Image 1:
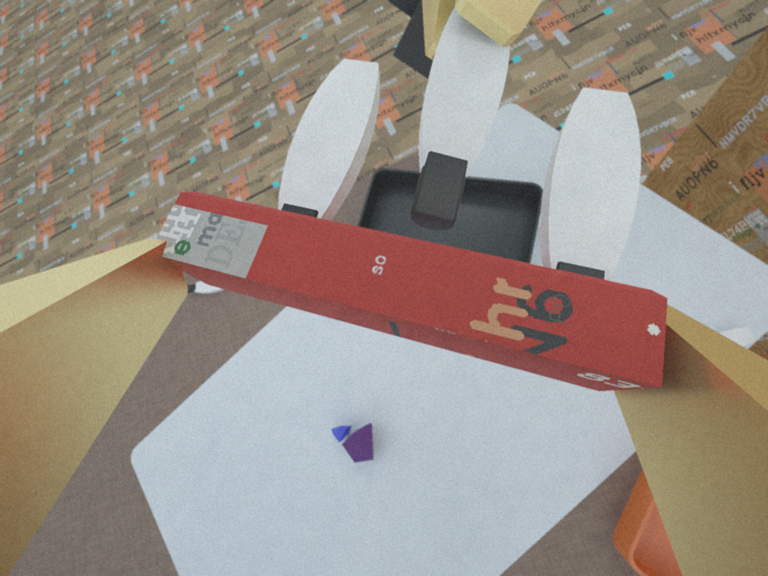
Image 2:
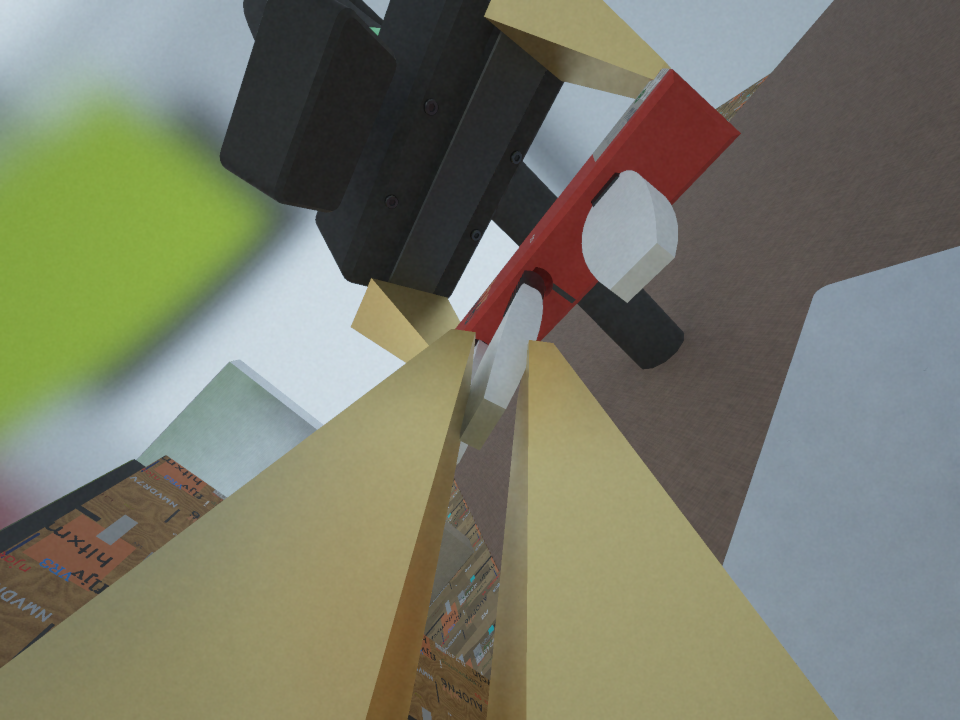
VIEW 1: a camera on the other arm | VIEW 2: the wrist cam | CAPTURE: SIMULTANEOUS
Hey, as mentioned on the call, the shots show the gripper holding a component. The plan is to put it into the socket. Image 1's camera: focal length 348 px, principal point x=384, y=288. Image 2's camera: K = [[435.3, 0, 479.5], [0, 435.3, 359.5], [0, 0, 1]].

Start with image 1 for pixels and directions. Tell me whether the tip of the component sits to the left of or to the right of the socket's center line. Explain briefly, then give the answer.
Tip at x=432, y=221, socket at x=426, y=253
Gap along the axis ≈ 6.0 mm
Pushed straight in, it lands at x=424, y=247
Its miss has a component of 3.2 px to the left
Scale that way ≈ 5.02 px/mm
Offset = 3.2 / 5.02 = 0.6 mm
Final answer: left
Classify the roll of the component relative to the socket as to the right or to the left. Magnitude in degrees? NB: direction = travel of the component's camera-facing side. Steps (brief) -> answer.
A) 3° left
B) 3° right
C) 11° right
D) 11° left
Across its tip, its midline runs from x=410, y=215 to x=453, y=226
Matched to the socket, that would run from x=410, y=217 to x=453, y=224
So it's rolled about 11° to the right
Final answer: C
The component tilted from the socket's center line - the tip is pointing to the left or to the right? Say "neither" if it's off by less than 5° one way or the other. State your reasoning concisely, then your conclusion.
Tip at x=432, y=221
30 mm back along its center line: x=461, y=95
If it were straight, that would be at x=464, y=105
The difference has a component of 5.0 px to the left
At about 4.53 px/mm, that's 5.0 / 4.53 = 1.1 mm
Its rear end leans asin(1.1 / 30) = 2° that way, so its tip points to the right
Final answer: neither
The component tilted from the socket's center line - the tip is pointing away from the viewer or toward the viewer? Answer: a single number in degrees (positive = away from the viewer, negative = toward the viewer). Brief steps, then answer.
Tip at x=432, y=221
30 mm back along its center line: x=461, y=95
If it were straight, that would be at x=464, y=105
The difference has a component of 9.3 px toward the viewer
At about 3.74 px/mm, that's 9.3 / 3.74 = 2.5 mm
Its rear end leans asin(2.5 / 30) = 5° that way, so its tip points away from the viewer
Final answer: 5
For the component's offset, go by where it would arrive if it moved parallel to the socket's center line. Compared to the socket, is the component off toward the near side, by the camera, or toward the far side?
Toward the near side, 2.4 mm.
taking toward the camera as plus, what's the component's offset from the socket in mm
+2.4 mm
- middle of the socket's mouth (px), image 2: x=534, y=284
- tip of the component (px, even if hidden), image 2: x=527, y=287
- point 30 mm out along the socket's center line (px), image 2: x=527, y=343
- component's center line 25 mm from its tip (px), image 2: x=512, y=330
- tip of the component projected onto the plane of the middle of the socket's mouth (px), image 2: x=528, y=277
